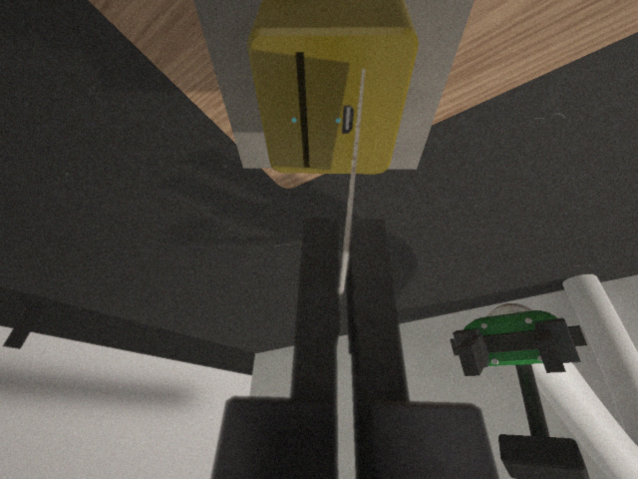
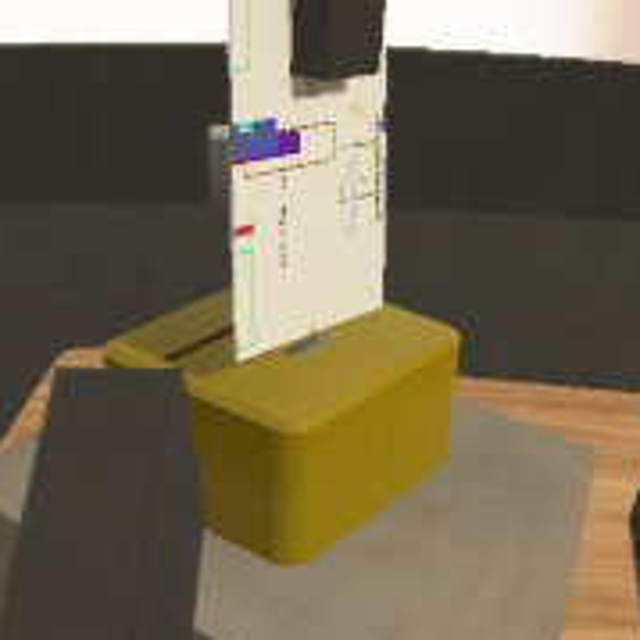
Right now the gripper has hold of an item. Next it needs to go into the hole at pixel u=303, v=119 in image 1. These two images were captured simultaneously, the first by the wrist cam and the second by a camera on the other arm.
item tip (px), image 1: (356,133)
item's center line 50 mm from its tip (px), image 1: (348,214)
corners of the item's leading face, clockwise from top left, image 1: (362,72), (364,72), (352,179), (350,178)
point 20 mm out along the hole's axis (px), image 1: (301,148)
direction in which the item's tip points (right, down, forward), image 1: [0.13, -0.77, 0.62]
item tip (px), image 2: (313,332)
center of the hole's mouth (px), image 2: (246,322)
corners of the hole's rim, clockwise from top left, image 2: (161,358), (311,288), (320,291), (171,362)
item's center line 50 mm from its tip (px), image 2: (313,119)
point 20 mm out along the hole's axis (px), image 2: (246,247)
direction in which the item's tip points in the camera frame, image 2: [0.00, 0.91, 0.41]
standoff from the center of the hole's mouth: 5.8 mm
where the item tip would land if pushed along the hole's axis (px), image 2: (313,354)
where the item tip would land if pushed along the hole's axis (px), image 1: (355,125)

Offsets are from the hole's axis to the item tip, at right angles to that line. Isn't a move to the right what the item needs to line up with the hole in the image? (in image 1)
No

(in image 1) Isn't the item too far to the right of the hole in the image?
Yes

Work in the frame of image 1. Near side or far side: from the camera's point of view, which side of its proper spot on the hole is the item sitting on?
Far side

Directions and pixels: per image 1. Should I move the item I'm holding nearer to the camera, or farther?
I should move it nearer.

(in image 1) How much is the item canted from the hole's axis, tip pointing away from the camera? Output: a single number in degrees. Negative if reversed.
4.5

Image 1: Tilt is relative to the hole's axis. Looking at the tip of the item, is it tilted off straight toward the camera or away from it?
Away

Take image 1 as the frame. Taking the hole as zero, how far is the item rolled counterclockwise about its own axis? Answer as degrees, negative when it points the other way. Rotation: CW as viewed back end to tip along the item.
-0.5

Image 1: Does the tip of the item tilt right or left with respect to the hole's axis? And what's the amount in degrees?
right, 6.1°

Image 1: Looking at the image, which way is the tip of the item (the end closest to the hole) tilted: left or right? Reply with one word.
right

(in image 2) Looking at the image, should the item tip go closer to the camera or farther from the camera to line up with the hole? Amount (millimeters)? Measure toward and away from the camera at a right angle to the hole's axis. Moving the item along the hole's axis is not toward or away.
farther, 17.4 mm

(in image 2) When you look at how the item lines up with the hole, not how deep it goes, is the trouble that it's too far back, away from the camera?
No

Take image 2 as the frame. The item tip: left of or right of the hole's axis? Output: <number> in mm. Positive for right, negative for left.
16.4

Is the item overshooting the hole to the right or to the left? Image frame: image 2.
right
